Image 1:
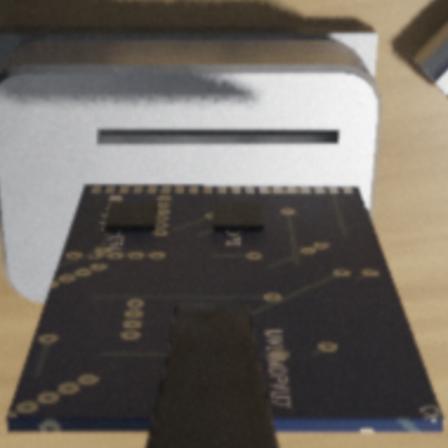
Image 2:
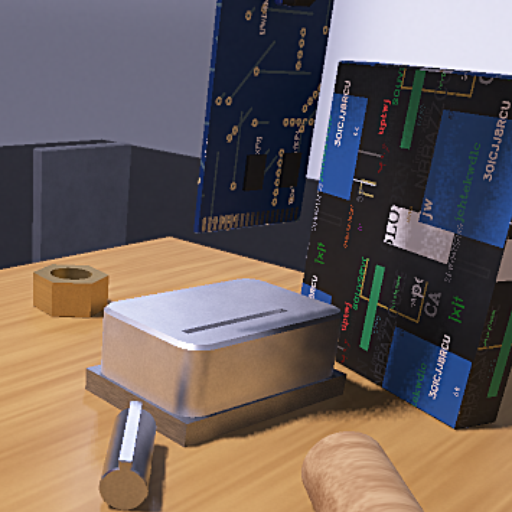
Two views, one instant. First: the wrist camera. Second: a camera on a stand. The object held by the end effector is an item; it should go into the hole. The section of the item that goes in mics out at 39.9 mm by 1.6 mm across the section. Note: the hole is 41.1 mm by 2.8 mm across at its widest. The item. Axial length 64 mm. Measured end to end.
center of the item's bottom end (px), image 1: (221, 189)
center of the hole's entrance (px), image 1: (218, 137)
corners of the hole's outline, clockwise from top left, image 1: (96, 128), (340, 128), (339, 145), (97, 145)
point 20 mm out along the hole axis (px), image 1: (219, 175)
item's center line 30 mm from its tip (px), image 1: (222, 272)
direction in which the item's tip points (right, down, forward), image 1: [0.00, -0.51, 0.86]
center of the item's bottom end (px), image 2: (249, 226)
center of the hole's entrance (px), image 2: (237, 320)
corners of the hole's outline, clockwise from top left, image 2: (180, 330), (281, 308), (288, 311), (187, 333)
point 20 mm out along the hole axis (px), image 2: (246, 251)
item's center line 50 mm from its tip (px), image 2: (276, 20)
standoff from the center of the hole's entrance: 26.9 mm
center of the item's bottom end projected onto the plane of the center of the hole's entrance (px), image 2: (237, 320)
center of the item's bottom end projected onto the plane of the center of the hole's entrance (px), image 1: (220, 135)
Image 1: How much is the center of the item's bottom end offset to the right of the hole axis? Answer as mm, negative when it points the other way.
0.3
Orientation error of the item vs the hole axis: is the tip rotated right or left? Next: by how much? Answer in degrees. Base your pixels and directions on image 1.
0°
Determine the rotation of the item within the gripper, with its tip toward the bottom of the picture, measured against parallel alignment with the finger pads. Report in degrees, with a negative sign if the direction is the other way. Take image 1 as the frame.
0
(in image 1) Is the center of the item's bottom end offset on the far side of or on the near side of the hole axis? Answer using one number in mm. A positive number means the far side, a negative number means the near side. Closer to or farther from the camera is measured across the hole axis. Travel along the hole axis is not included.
-0.2
